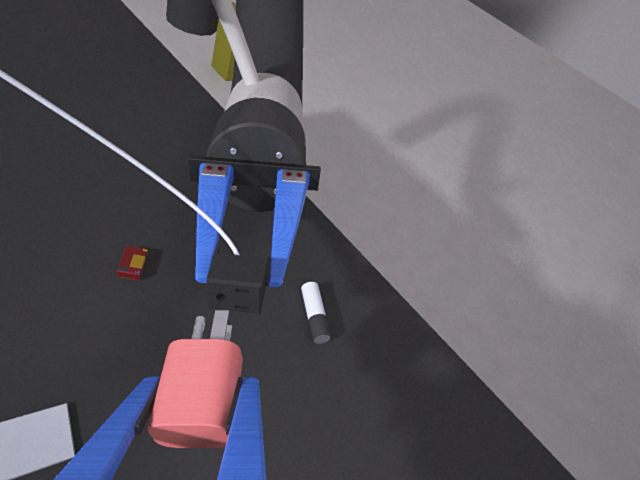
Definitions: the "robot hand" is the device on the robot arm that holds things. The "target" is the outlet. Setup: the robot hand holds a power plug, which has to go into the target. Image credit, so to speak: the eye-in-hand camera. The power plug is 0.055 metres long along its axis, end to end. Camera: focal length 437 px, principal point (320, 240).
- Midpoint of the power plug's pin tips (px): (213, 318)
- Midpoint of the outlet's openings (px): (232, 298)
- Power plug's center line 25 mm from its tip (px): (204, 366)
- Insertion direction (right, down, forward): [0.03, -0.61, 0.79]
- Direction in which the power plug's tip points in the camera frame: [0.00, -0.73, 0.68]

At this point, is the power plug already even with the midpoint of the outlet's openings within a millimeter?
No
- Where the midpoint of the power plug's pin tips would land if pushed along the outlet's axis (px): (221, 289)
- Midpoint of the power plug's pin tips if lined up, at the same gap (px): (225, 326)

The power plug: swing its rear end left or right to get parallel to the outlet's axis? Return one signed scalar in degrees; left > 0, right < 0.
+4.7

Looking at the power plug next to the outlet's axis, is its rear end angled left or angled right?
Right

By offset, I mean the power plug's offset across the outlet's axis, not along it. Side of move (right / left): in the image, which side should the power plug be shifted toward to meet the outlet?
Right

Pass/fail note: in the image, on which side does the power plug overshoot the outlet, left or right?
Left

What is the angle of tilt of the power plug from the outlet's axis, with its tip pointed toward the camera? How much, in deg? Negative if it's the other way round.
+8.3

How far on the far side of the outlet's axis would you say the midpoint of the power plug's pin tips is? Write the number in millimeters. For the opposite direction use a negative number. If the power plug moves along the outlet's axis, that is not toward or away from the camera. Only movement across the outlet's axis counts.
-4.2

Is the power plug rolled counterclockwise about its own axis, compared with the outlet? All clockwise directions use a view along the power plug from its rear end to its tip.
Yes

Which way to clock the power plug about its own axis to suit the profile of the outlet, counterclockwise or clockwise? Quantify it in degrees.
Clockwise, 5.2 degrees
